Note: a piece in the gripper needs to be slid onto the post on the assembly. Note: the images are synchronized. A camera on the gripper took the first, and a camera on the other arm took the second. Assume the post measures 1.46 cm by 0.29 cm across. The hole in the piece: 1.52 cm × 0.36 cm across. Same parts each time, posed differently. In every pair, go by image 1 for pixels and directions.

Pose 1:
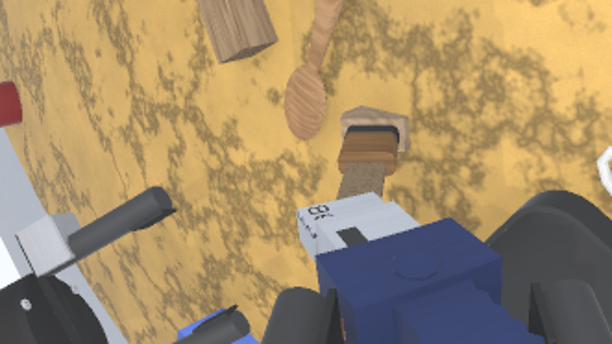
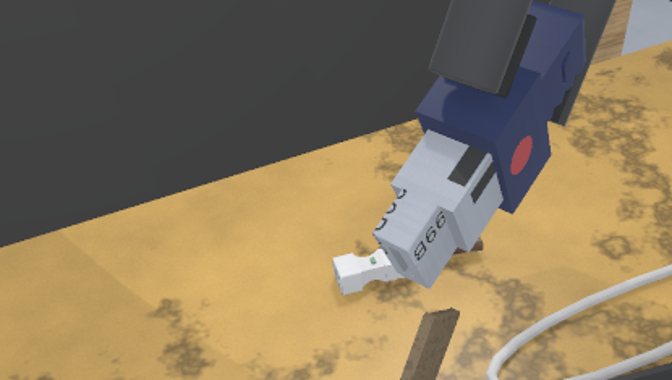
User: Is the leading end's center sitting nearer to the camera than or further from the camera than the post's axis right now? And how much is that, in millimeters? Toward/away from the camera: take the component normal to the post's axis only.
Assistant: Nearer, 13.2 mm
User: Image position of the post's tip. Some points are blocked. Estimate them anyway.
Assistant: x=349, y=246

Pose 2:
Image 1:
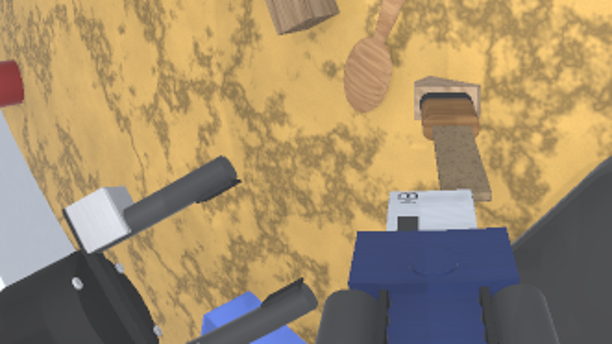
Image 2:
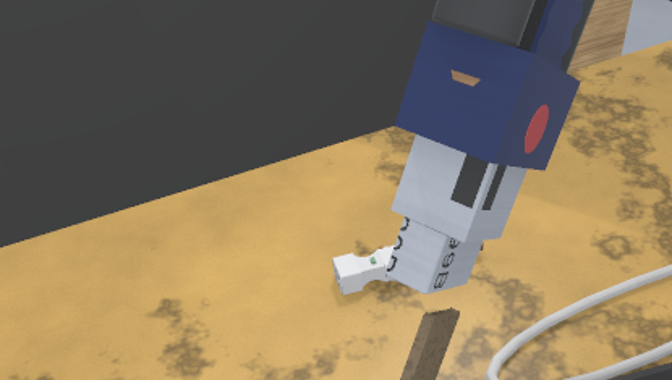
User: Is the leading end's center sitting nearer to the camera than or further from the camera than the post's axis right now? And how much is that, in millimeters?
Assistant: Nearer, 3.5 mm
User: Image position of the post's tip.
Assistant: x=467, y=198

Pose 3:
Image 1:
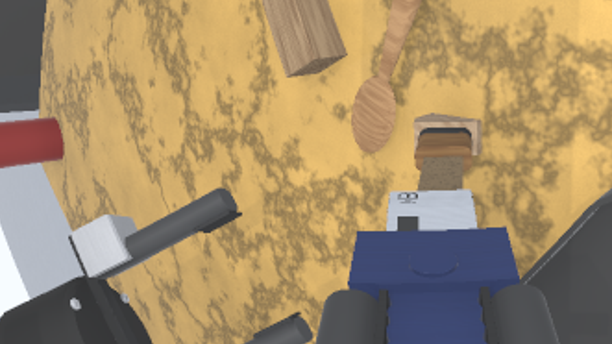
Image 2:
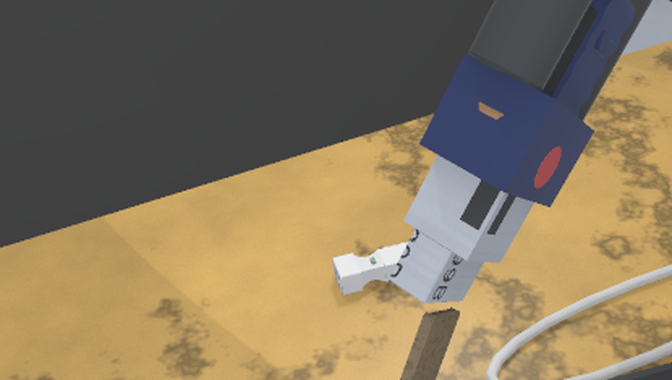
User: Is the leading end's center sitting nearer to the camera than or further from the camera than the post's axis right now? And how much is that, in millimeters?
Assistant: Nearer, 4.9 mm
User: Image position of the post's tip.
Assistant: x=437, y=219

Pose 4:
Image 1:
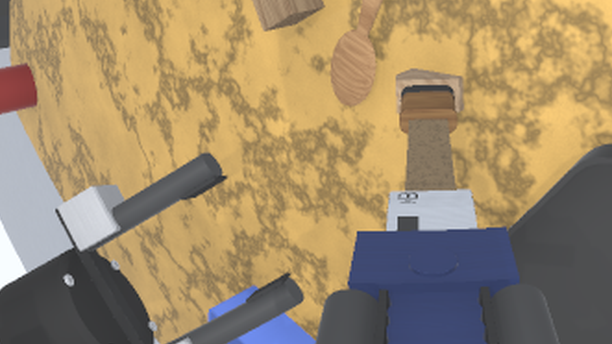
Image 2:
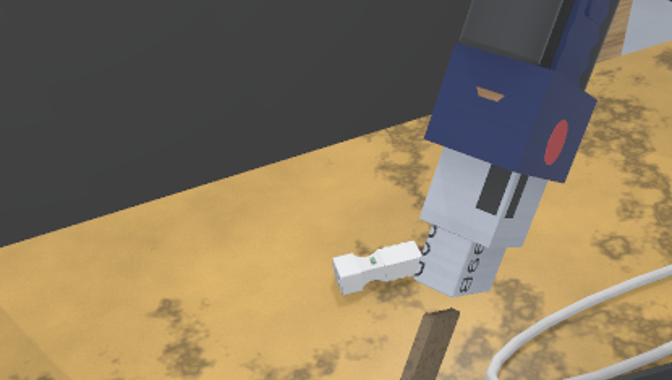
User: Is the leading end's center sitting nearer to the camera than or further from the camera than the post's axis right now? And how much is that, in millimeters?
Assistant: 0.0 mm
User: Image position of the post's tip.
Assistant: x=430, y=195

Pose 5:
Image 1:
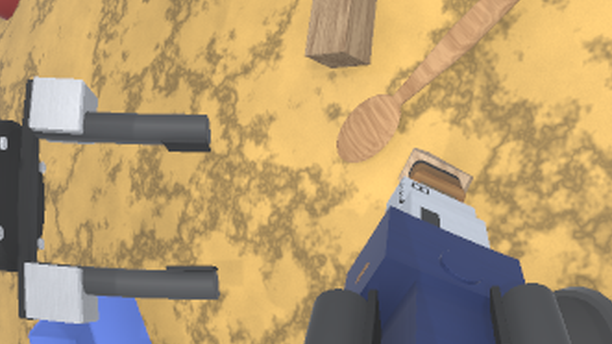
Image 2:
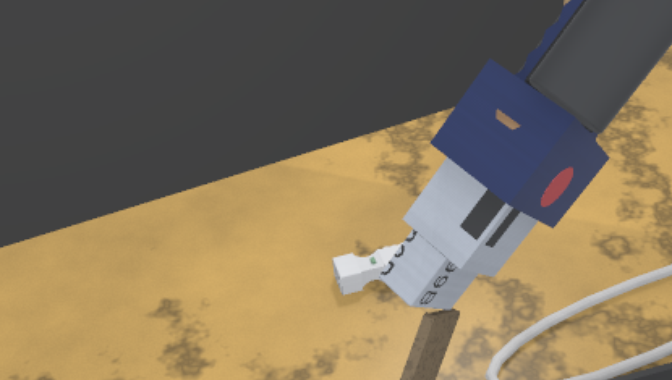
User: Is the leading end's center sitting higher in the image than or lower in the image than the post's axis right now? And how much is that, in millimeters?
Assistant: Higher, 7.7 mm
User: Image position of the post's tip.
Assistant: x=445, y=230

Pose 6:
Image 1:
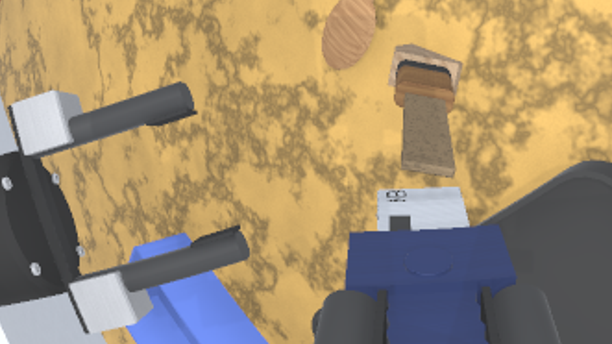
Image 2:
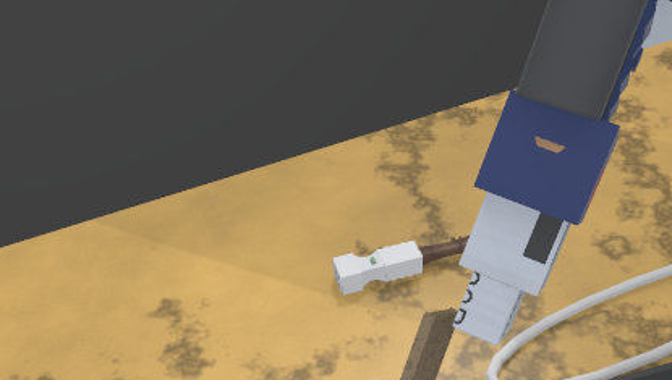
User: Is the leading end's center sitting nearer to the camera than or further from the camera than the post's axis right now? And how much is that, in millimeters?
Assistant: Further, 10.3 mm
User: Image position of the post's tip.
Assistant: x=428, y=170
